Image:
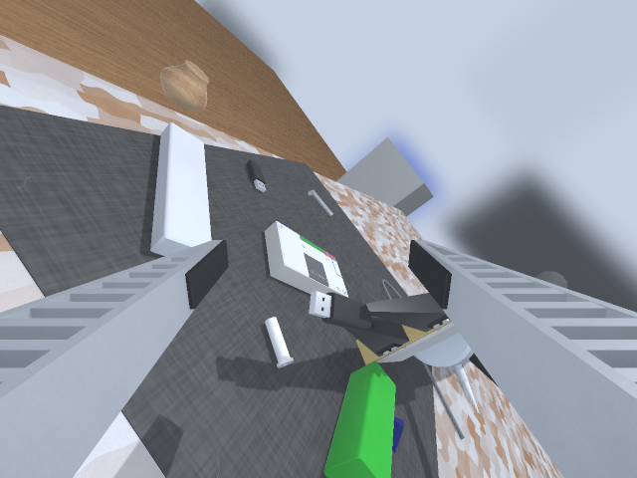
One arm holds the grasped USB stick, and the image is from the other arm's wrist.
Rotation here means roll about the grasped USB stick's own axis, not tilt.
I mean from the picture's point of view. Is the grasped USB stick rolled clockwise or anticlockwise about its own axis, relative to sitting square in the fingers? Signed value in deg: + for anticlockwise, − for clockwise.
-26
